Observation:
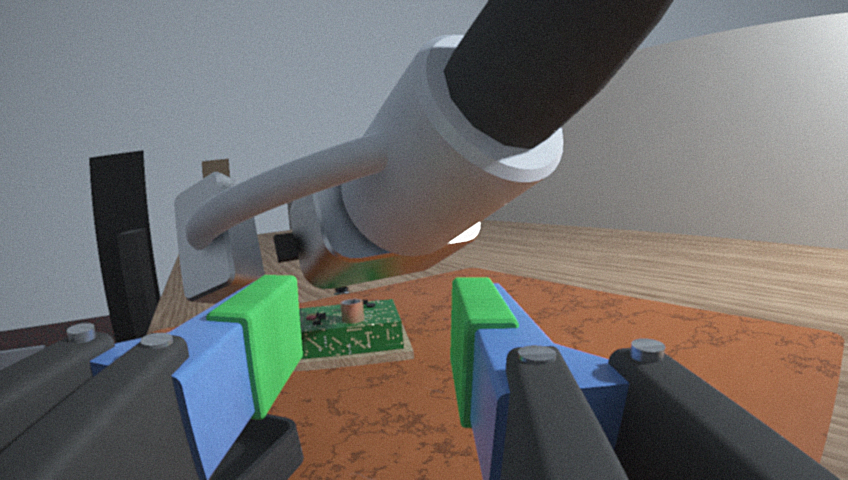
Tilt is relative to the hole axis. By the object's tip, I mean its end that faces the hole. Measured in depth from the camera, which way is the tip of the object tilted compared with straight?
Toward the camera
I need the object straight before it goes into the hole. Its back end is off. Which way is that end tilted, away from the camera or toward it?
Away from the camera.
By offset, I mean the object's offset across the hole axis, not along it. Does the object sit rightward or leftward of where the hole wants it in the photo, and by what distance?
Leftward, 5.5 mm
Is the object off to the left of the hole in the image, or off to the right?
It's off to the left.
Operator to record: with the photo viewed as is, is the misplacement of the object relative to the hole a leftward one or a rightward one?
Leftward
